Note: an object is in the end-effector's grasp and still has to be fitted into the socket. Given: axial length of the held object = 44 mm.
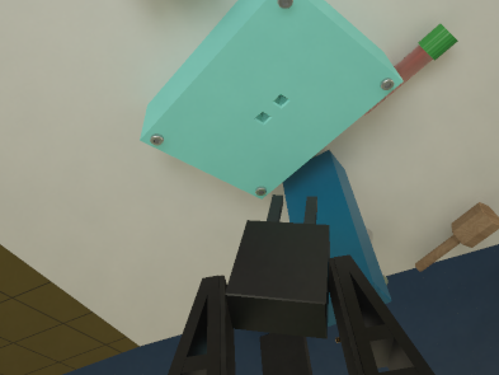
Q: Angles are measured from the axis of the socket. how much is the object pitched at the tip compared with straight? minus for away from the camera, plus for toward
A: -14°

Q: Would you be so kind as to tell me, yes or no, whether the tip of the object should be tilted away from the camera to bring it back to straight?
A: No

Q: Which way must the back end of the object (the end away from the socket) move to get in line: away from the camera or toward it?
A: Away from the camera

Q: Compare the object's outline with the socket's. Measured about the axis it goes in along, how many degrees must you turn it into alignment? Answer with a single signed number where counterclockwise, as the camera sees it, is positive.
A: +43 degrees

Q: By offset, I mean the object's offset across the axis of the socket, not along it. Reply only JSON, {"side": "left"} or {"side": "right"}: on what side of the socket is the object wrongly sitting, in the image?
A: {"side": "right"}

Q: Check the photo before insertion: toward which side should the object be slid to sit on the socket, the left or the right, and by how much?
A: The left, 2 mm

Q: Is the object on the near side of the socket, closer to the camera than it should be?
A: No

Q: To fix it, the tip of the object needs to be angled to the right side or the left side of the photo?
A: It needs to be angled to the left side.
